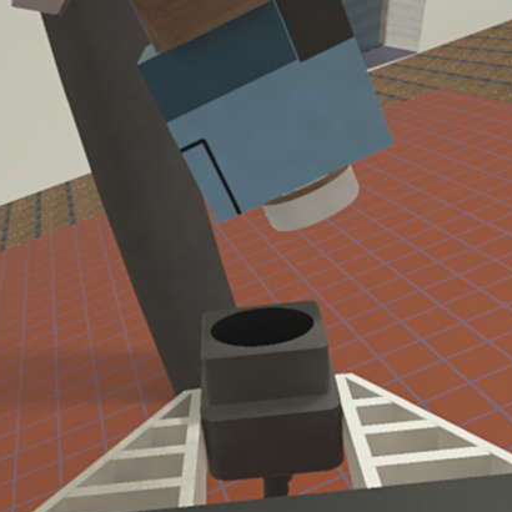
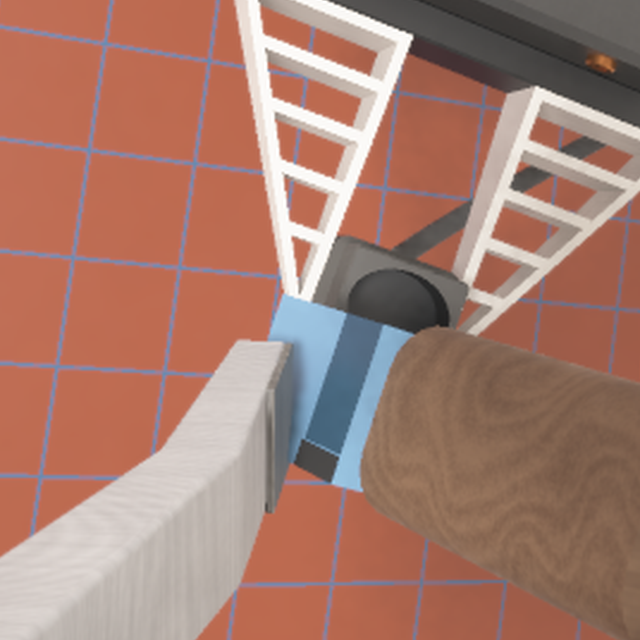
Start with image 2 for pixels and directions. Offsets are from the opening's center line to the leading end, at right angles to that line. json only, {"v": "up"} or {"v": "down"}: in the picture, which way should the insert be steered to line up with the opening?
{"v": "up"}
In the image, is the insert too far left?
Yes
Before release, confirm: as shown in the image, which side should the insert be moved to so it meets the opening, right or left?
Right
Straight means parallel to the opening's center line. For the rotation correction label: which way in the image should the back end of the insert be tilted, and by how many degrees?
Left, 18°
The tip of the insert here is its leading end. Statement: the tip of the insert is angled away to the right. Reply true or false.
false
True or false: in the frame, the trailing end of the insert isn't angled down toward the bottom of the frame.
False
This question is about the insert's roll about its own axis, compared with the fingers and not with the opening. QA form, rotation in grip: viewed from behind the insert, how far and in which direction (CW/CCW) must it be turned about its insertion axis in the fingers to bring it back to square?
20° CCW
